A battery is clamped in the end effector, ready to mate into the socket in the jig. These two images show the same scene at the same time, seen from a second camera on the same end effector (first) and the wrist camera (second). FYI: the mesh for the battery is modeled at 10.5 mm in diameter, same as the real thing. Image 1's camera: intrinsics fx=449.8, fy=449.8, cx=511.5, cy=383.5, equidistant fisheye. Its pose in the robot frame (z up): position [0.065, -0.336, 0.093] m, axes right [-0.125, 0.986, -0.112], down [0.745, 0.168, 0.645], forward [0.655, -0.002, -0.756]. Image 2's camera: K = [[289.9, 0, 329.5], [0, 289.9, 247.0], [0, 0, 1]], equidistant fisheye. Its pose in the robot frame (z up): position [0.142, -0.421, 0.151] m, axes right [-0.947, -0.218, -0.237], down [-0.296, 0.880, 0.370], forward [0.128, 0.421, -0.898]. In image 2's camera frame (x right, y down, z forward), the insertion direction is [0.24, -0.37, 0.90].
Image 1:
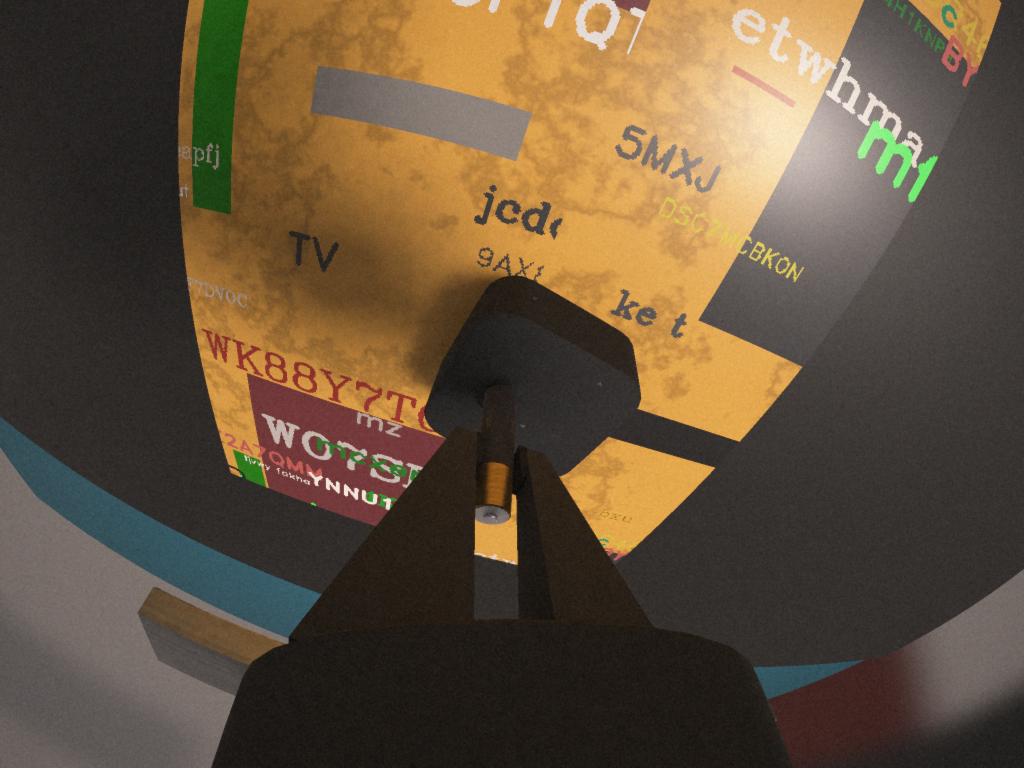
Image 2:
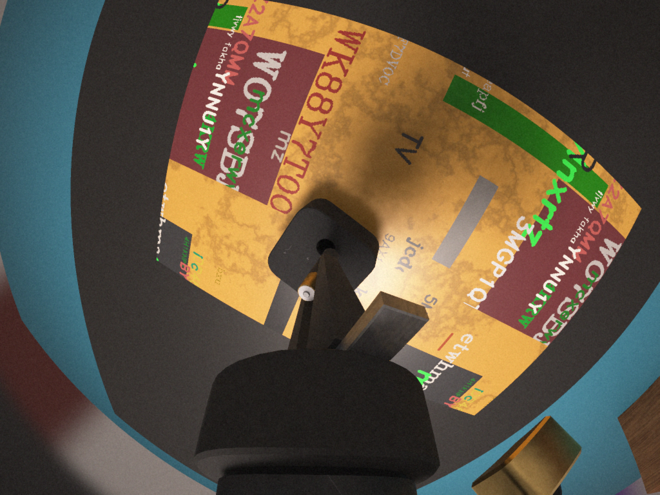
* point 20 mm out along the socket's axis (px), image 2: x=317, y=260
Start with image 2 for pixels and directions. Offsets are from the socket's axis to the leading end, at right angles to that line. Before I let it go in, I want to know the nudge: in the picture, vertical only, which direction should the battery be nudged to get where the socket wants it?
Up
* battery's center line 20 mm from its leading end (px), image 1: x=496, y=444
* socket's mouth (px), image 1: x=493, y=399
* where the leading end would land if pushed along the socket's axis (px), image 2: x=332, y=253
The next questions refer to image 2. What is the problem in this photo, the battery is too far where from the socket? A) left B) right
B
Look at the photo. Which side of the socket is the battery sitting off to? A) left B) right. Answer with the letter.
B
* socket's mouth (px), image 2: x=325, y=248
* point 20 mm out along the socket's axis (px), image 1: x=484, y=444
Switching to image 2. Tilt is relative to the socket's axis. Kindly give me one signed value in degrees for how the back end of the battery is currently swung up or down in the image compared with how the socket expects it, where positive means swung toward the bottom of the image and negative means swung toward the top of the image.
+4°
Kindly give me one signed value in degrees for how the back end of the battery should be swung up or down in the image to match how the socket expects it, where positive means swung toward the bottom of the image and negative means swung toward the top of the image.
-4°
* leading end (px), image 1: x=500, y=396
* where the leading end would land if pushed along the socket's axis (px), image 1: x=501, y=389
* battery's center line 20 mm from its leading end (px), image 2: x=321, y=270
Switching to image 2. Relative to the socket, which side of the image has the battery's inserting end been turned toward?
Right
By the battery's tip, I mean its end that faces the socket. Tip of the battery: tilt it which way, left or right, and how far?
3° to the left
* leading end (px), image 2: x=331, y=255
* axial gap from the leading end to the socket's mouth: 3.1 mm
